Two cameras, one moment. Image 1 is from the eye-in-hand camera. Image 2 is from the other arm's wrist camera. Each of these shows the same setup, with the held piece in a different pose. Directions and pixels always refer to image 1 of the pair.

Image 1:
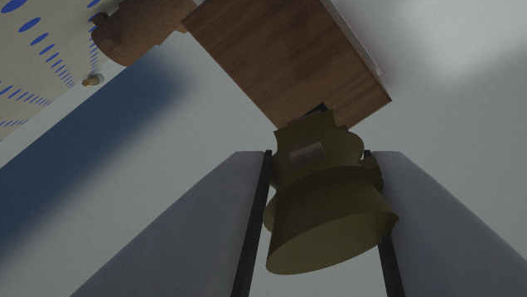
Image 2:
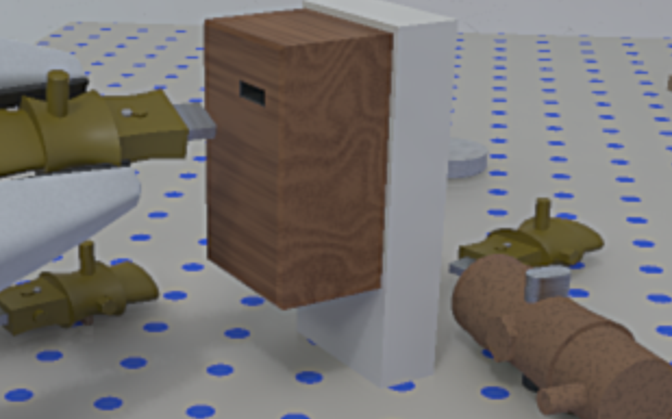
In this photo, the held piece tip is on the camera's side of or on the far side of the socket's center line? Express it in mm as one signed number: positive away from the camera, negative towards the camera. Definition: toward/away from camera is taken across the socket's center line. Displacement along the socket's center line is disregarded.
-3.8
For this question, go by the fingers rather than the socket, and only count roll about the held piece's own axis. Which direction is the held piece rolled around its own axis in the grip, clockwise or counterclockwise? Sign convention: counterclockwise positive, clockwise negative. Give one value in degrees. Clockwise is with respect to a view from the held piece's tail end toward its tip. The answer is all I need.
20
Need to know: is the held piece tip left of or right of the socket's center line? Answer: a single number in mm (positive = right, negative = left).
-1.8
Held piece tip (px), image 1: [305, 119]

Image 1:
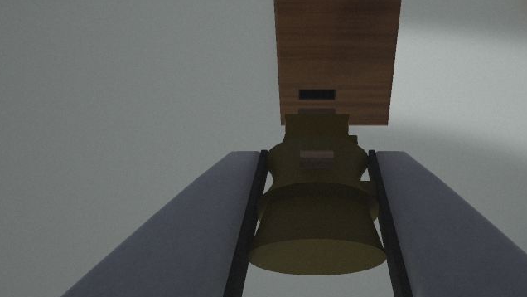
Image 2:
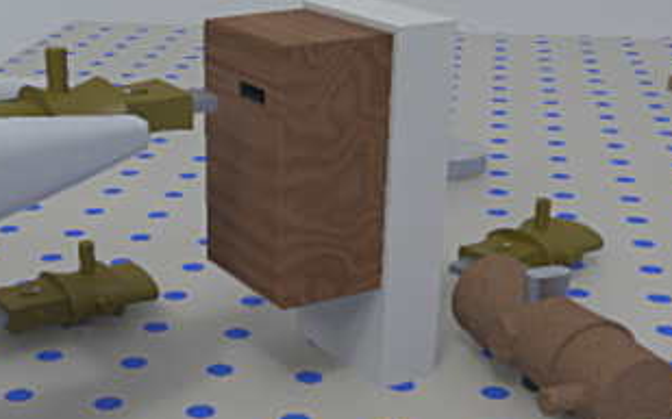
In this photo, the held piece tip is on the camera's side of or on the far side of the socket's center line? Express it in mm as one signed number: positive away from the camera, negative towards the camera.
0.2
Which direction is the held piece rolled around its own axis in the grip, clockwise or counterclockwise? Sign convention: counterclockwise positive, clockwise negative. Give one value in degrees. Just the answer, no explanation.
0
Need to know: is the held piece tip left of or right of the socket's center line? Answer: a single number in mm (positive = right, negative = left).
0.0
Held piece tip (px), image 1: [316, 111]

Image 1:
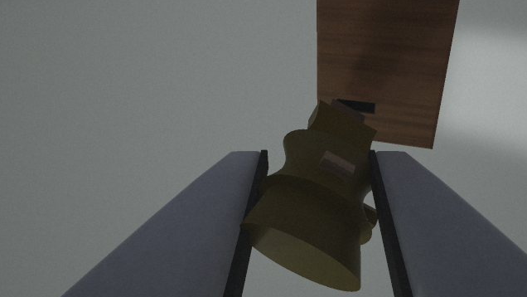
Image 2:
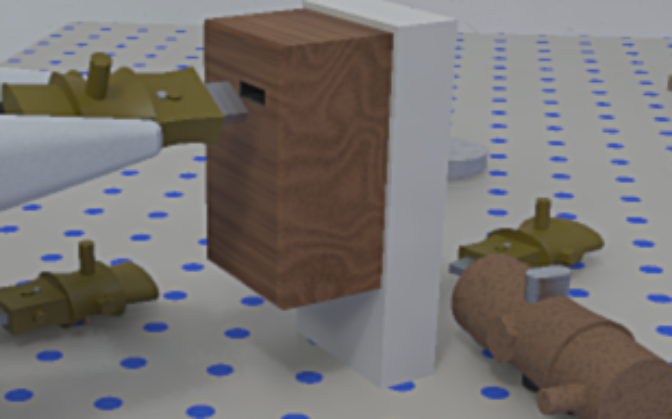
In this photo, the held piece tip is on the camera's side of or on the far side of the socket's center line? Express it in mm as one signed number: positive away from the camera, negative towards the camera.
-0.3
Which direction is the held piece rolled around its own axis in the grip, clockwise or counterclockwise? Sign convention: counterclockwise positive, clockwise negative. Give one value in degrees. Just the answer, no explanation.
-25
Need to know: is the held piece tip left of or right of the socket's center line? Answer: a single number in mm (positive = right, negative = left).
-1.8
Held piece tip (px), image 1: [347, 110]

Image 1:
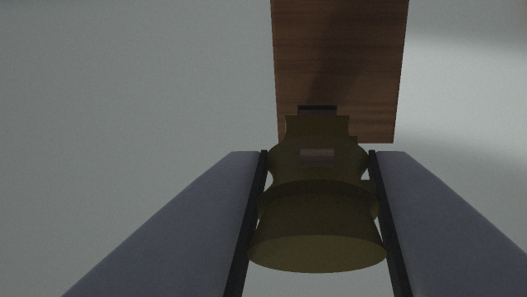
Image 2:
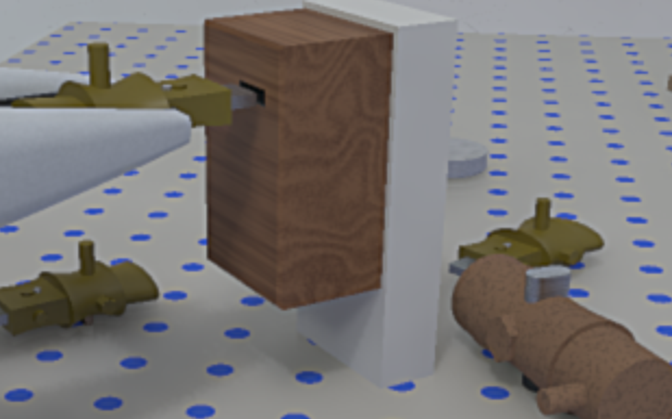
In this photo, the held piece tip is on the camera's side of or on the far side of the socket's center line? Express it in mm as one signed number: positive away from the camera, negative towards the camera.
0.0
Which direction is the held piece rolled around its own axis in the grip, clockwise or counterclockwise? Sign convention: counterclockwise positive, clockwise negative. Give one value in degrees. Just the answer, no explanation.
0
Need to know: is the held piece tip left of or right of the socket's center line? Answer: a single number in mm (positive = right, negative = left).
0.0
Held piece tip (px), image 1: [317, 113]

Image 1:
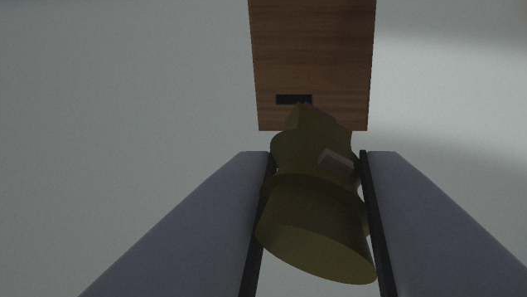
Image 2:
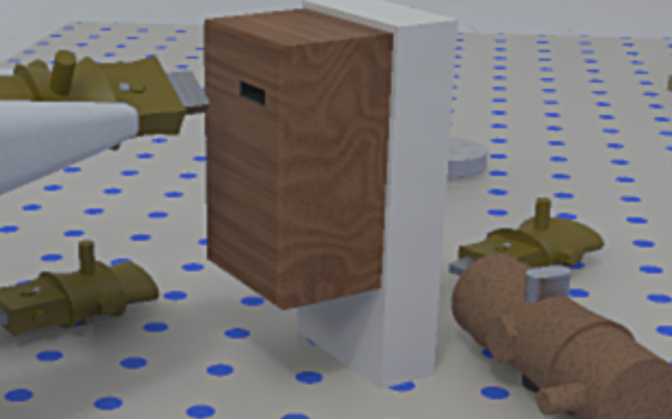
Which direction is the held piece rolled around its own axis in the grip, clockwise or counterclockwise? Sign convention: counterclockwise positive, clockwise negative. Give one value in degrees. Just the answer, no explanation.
-32
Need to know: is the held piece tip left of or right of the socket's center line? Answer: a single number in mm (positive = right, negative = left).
6.9
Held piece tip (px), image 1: [318, 113]

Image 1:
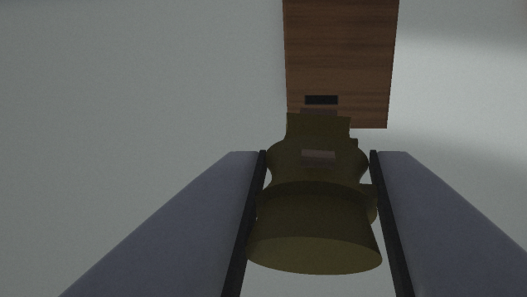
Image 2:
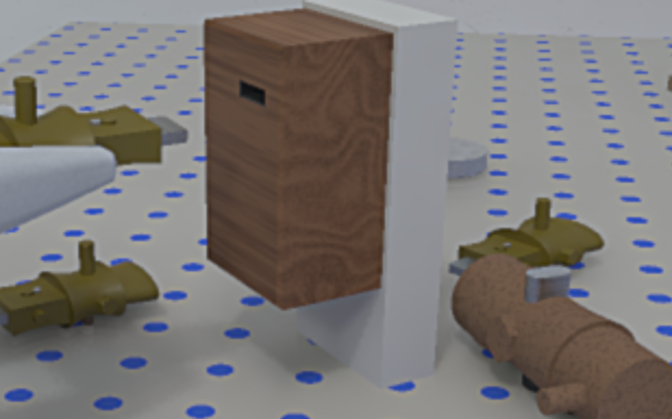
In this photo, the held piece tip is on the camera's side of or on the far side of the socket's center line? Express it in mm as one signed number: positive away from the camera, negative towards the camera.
-4.6
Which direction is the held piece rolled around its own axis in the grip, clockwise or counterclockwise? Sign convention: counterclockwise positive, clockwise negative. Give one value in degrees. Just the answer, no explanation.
-4
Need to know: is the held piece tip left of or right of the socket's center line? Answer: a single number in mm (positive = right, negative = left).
-0.9
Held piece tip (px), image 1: [318, 112]
